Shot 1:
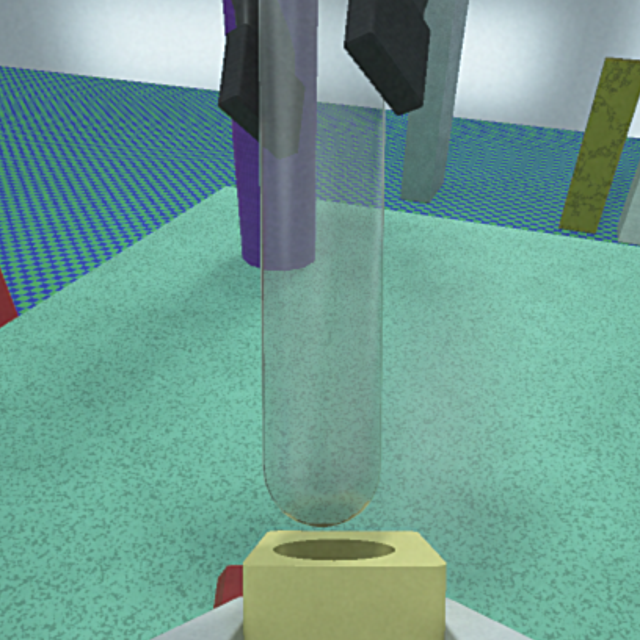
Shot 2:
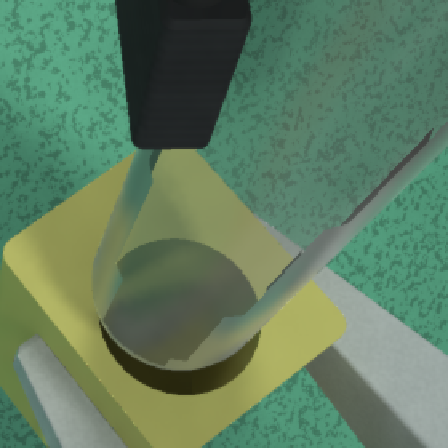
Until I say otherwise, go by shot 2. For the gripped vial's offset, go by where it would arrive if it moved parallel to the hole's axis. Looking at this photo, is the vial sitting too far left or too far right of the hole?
It's sitting too far left.

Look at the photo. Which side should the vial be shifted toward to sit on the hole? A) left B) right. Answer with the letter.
B

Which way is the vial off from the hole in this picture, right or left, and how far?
Left, 3 mm
